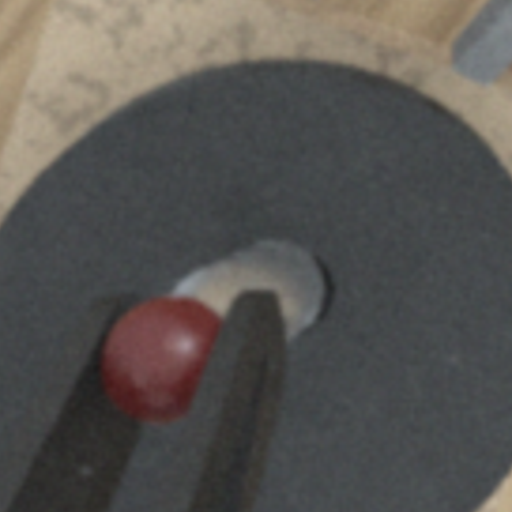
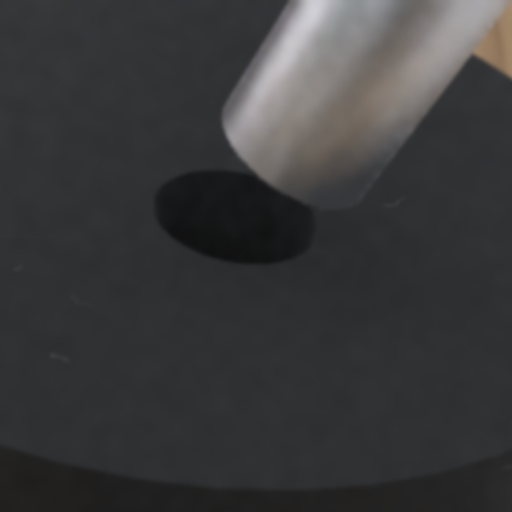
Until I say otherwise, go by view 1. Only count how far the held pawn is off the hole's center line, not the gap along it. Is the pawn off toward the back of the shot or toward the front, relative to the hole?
Toward the front
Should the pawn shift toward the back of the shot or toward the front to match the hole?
Toward the back
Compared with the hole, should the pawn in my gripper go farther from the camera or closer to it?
It should go farther from the camera.
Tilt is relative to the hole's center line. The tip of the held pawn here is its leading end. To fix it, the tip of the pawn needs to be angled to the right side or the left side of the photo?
It needs to be angled to the left side.
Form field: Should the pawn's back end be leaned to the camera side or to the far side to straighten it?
The back end should be leaned 11° to the far side.
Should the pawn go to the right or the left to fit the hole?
It should go to the right.
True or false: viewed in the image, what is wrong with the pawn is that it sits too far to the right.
False
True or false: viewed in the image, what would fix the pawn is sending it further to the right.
True
